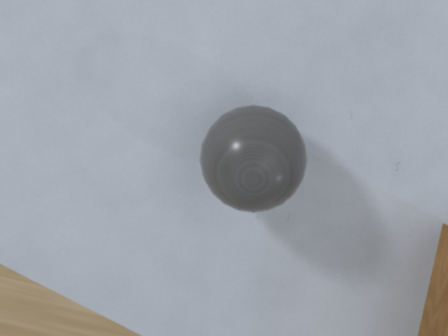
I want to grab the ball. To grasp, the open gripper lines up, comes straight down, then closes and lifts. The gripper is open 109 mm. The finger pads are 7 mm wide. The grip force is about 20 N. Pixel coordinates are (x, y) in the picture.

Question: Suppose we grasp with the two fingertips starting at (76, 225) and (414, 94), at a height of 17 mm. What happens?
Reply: It's held firmly, and lifts cleanly.
